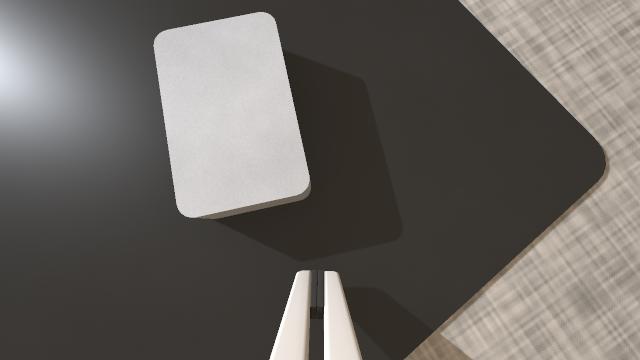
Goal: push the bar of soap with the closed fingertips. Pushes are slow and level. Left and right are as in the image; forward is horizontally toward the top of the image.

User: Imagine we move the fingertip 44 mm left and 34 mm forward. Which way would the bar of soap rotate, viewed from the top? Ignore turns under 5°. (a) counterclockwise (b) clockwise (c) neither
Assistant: b

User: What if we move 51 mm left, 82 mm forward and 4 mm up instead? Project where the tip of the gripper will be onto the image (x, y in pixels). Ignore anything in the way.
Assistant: [208, 95]

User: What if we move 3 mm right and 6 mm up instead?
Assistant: [324, 278]
